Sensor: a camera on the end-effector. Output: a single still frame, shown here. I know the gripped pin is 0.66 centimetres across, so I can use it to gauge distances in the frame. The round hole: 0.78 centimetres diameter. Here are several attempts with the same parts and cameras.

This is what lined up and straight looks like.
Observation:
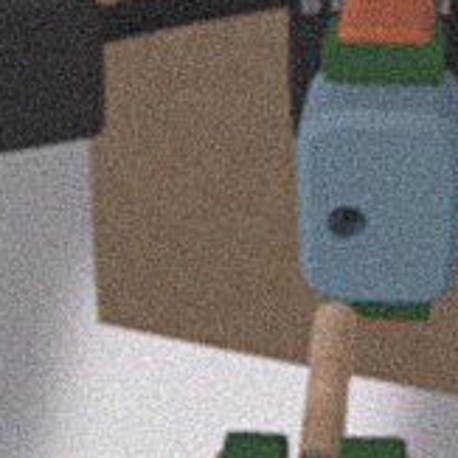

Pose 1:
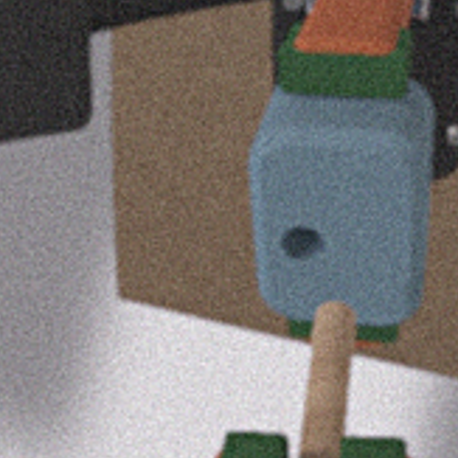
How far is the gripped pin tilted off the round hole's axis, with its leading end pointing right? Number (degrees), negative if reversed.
-2

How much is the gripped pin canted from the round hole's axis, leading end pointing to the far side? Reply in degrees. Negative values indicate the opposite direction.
2

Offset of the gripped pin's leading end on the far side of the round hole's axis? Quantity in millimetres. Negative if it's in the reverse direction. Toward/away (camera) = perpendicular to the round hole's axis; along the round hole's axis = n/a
0.2
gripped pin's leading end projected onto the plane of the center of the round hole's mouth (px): (347, 255)
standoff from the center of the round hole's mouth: 16.8 mm

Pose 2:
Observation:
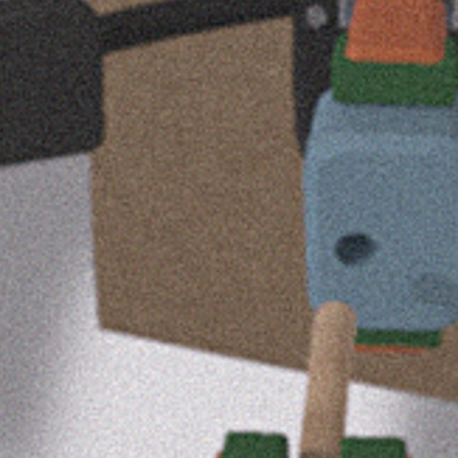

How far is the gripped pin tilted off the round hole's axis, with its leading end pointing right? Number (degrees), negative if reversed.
0

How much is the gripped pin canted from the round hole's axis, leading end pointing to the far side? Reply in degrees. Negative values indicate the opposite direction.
0
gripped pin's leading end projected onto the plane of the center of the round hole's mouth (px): (344, 249)
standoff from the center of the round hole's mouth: 19.2 mm

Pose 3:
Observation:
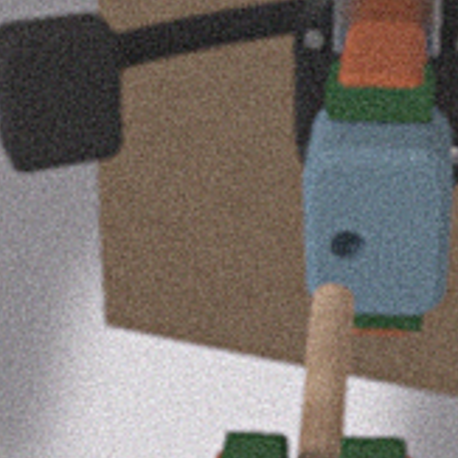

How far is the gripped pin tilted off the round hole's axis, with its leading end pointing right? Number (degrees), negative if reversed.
-1

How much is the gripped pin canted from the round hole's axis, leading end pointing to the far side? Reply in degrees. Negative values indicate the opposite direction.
-7

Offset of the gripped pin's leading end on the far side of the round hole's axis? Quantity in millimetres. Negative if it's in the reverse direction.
-21.4
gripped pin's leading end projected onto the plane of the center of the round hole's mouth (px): (351, 158)
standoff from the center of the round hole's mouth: 45.1 mm

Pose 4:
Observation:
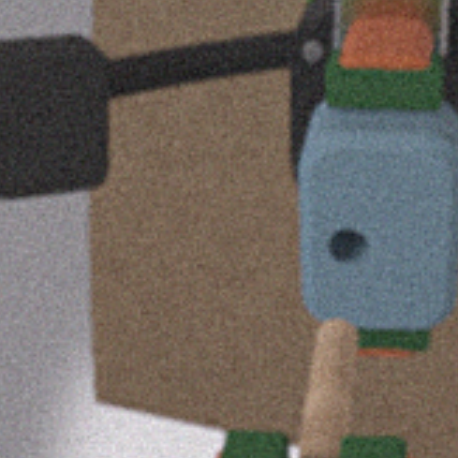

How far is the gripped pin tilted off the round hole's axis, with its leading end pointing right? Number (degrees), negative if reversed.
0

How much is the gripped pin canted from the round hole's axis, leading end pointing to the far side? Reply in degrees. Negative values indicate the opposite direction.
0

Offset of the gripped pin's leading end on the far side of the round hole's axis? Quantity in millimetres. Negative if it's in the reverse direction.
1.2
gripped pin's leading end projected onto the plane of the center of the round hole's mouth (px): (348, 252)
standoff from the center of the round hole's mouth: 27.8 mm

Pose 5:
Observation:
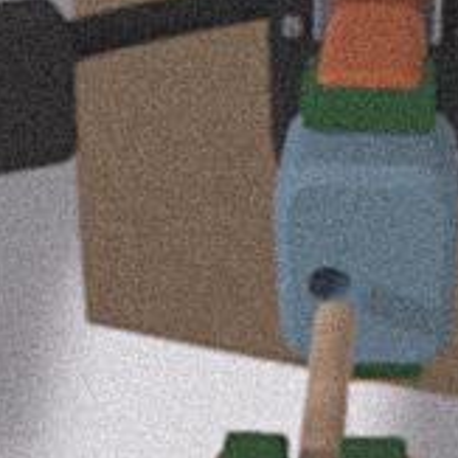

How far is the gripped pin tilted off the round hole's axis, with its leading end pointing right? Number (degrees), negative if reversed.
1

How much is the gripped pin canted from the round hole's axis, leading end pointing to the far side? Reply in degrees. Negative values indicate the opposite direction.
1

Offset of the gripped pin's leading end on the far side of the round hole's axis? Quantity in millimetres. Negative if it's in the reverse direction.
-0.3
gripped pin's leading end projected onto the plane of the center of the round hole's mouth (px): (339, 284)
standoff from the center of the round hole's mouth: 8.6 mm

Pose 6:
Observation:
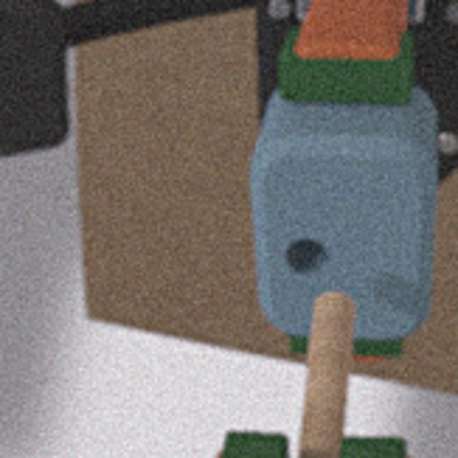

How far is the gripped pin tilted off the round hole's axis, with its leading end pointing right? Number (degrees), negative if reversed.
0

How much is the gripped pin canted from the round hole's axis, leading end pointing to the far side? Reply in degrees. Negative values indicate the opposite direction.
-3

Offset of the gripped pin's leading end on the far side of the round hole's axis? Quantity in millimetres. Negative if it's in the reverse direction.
0.8
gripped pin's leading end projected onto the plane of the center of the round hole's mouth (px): (340, 266)
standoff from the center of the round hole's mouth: 11.0 mm

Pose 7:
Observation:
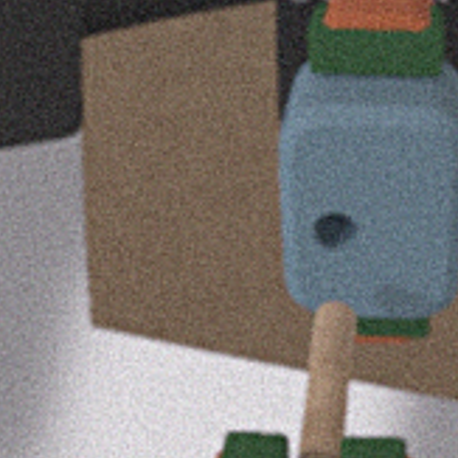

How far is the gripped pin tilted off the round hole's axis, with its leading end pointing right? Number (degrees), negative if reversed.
0

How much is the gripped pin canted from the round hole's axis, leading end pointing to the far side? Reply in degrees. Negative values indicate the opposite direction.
0

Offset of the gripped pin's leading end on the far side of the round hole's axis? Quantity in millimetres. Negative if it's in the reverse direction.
8.8
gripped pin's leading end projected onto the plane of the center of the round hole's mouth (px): (341, 275)
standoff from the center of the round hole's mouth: 11.5 mm
